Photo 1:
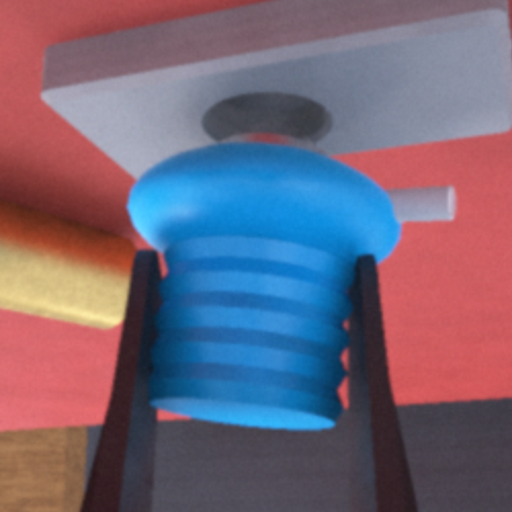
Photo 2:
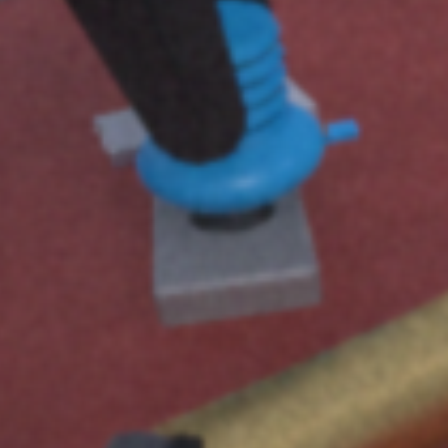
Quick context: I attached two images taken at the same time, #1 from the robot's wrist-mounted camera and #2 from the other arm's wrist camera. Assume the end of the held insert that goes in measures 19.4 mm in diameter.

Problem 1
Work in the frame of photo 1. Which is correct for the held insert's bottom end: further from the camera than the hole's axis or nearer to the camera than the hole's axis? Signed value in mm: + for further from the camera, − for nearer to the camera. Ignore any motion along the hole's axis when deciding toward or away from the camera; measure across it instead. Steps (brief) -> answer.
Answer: Photo 1: tip at (274, 134), hole at (267, 124)
Photo 2: tip at (239, 204), hole at (233, 210)
Let g be the gap along the axis, d the offset away from photo 1's camera, and s the offset to the right in photo 1
s ≈ 1.1 mm
In photo 1 it looks 1.7 mm out along the axis: 0.89 g + 0.45 d = 1.7
In photo 2 it looks 1.8 mm across the axis (right is positive): 0.95 d + 0.32 s = 1.8
Solving: g = 1.1 mm, d = 1.5 mm
So: 1.5

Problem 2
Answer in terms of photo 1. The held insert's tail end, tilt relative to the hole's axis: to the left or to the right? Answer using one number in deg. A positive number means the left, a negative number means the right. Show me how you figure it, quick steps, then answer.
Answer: Tip at (274, 134)
30 mm back along its center line: (254, 308)
If it were straight, that would be at (274, 309)
The difference has a component of 20.1 px to the left
At about 6.33 px/mm, that's 20.1 / 6.33 = 3.2 mm
Its tail end leans asin(3.2 / 30) = 6° that way, so its tip points to the right
So: 6

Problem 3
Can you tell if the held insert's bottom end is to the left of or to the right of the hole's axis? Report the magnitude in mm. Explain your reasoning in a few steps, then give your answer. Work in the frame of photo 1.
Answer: Tip at (274, 134), hole at (267, 124)
Gap along the axis ≈ 1.1 mm
Pushed straight in, it lands at (273, 128)
Its miss has a component of 6.6 px to the right
Scale that way ≈ 6.03 px/mm
Offset = 6.6 / 6.03 = 1.1 mm
So: right, 1.1 mm
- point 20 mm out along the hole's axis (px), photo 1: (267, 239)
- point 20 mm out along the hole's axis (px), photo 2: (221, 134)
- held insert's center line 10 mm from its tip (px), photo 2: (233, 169)
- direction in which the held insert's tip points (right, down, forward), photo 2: [0.10, 0.91, 0.40]
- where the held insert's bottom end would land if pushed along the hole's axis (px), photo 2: (240, 208)

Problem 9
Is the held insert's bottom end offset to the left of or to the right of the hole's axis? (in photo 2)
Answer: right

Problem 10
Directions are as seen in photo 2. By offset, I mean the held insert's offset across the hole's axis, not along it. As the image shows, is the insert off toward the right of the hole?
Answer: Yes
